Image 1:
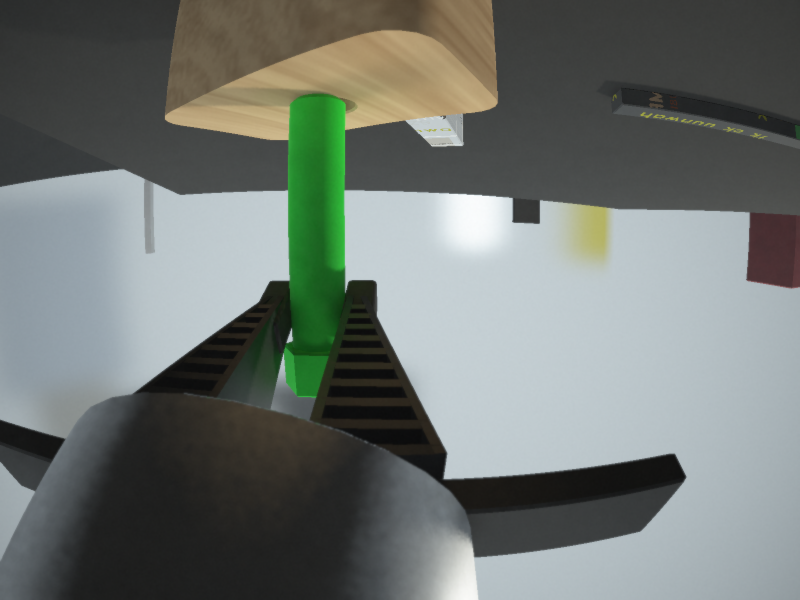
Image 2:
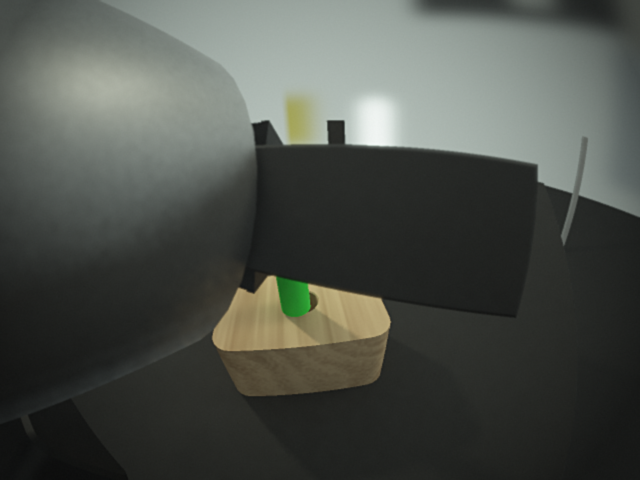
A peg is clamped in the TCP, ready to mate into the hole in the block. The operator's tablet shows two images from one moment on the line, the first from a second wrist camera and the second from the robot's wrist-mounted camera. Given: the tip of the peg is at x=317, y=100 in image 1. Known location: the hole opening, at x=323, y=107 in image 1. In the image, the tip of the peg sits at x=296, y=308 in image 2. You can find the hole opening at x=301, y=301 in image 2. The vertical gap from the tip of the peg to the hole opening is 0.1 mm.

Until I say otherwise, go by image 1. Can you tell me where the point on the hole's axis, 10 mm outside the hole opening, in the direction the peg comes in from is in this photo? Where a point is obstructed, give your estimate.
x=322, y=141
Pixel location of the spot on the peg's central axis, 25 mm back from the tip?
x=316, y=193
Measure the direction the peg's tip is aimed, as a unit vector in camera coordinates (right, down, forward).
[0.00, -0.99, -0.17]
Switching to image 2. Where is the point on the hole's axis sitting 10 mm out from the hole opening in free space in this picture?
x=299, y=286
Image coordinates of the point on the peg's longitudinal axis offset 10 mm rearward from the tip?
x=293, y=293
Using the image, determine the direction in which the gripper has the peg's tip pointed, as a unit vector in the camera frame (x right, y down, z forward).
[0.06, 0.90, 0.44]
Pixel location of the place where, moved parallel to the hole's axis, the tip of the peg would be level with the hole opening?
x=296, y=309
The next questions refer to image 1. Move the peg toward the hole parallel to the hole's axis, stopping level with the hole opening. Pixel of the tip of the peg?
x=317, y=100
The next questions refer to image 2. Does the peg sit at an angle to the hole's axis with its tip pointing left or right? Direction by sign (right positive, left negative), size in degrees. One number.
0
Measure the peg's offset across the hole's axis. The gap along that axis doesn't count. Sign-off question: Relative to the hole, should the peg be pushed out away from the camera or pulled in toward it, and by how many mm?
Out away from the camera, 5.7 mm
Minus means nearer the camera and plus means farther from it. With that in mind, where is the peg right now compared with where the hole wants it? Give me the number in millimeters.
-5.7 mm
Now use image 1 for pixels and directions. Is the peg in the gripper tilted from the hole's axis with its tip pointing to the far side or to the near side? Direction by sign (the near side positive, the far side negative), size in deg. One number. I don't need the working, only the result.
0
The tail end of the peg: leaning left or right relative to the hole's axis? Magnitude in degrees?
0 degrees
